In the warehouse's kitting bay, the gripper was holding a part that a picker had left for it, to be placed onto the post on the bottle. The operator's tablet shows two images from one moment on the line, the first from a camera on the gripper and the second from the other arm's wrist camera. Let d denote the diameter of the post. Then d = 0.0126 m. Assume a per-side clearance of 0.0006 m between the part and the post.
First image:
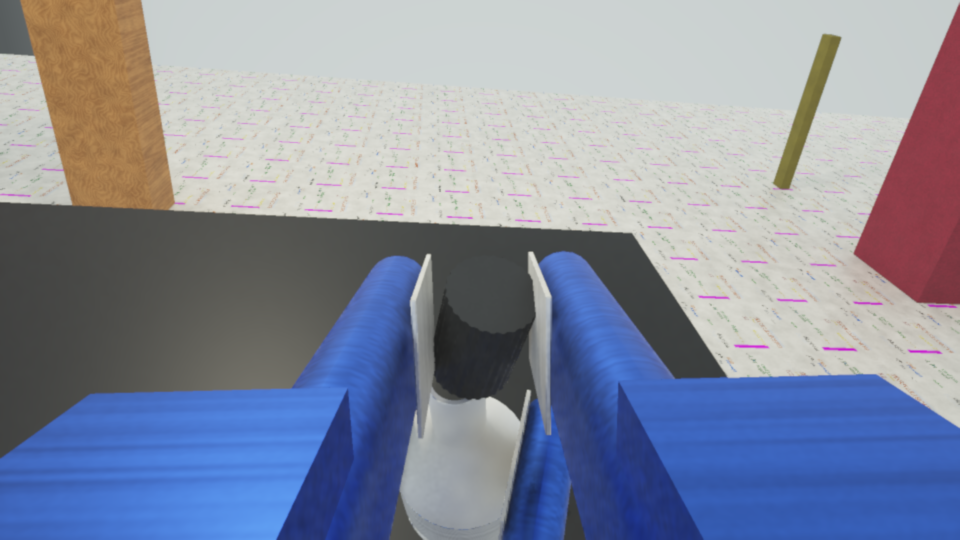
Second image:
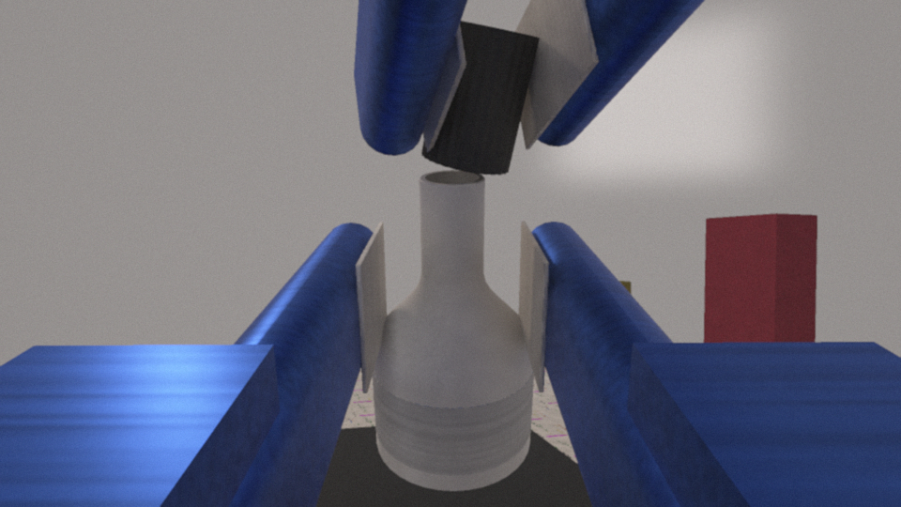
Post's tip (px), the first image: (455, 378)
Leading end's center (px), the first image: (470, 362)
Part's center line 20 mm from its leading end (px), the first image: (488, 307)
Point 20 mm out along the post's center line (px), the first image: (450, 321)
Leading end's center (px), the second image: (465, 162)
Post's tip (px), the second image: (452, 177)
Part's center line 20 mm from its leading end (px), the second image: (487, 55)
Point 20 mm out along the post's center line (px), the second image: (451, 67)
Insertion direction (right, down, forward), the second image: [0.01, 0.93, 0.36]
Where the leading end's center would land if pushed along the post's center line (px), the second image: (465, 173)
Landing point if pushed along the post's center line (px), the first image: (470, 368)

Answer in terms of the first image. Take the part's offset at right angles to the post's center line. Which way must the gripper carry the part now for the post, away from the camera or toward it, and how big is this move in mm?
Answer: Toward the camera, 2 mm.

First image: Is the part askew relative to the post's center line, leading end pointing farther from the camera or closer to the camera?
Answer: Farther

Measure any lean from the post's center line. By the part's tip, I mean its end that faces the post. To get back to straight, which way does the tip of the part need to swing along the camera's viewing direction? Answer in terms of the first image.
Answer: Toward the camera

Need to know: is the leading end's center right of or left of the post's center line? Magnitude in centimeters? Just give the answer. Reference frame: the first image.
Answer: Right, 0.3 cm

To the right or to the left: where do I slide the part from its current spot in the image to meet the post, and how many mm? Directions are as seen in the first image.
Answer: To the left, 3 mm

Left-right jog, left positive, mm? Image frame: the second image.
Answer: 3 mm

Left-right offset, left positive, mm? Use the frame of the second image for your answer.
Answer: -3 mm
